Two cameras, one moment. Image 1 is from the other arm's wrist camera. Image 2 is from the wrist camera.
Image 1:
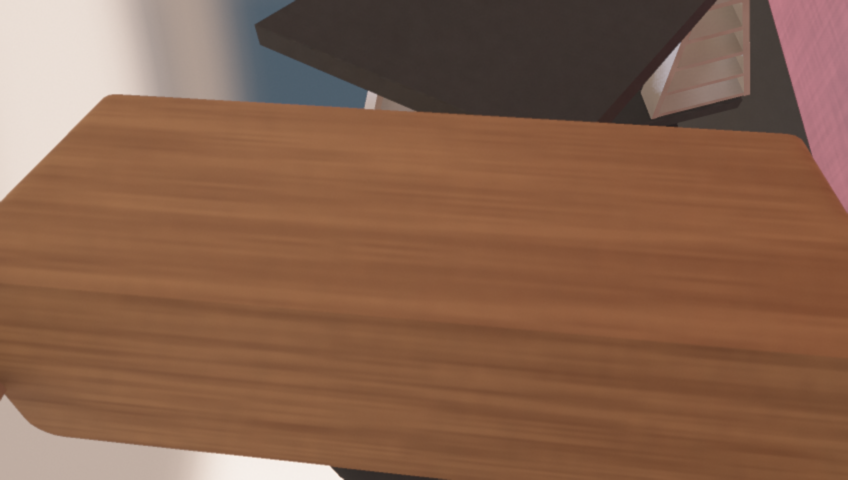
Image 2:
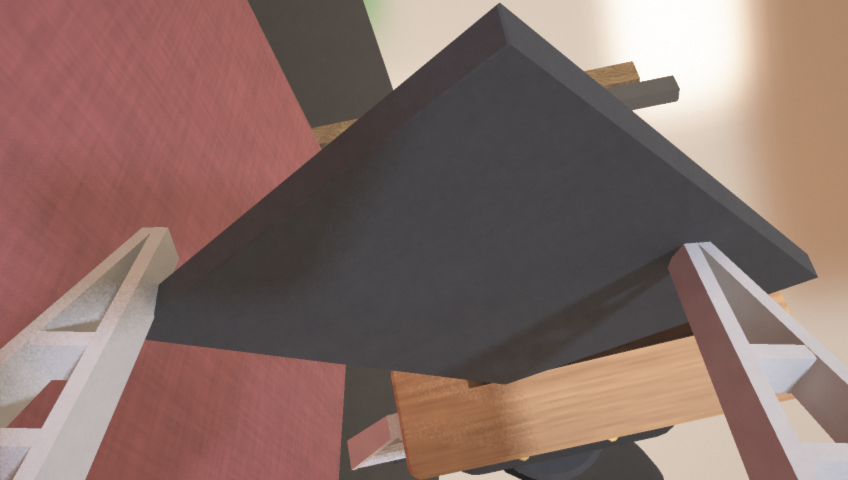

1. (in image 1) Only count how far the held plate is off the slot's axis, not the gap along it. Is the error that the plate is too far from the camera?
Yes
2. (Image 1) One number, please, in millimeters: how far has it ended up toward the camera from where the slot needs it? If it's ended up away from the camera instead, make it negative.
-2 mm
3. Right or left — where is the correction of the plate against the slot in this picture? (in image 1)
Right
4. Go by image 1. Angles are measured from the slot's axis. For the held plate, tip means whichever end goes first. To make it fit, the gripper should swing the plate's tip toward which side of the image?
Right
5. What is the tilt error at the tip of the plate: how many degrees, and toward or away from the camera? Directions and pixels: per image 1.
16° away from the camera
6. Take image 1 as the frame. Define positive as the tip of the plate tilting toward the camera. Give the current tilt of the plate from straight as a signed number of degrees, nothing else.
-16
